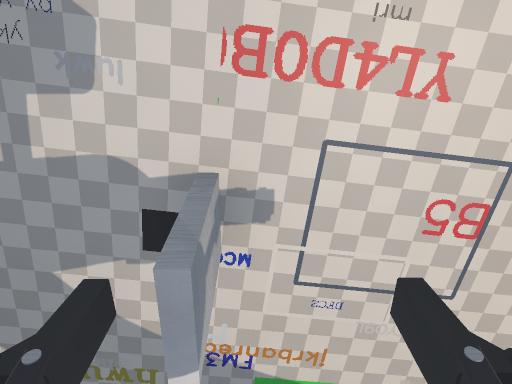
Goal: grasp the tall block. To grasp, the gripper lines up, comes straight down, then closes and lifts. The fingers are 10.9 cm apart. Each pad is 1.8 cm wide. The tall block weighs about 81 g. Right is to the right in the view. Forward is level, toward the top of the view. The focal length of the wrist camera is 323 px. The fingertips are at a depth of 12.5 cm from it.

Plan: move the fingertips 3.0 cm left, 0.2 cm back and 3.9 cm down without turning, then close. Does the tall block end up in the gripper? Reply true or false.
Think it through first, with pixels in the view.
Open fingertips: [84, 246] and [302, 246]
Their height above the table: 6.5 cm
Way in: clear.
The fingers overlap it by 4.0 cm from their tips.
Width at the pads: 1.4 cm
Once gripped, the pads press on it head-on.
Weight: about 81 g
Center of mass: [198, 257], 1.5 cm horizontally from the middle of where it's gripped
The pads can hold that.
Answer: true

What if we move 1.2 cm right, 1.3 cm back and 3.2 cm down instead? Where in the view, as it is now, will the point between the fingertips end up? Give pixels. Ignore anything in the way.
[277, 273]

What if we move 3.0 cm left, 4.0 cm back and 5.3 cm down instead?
[203, 288]
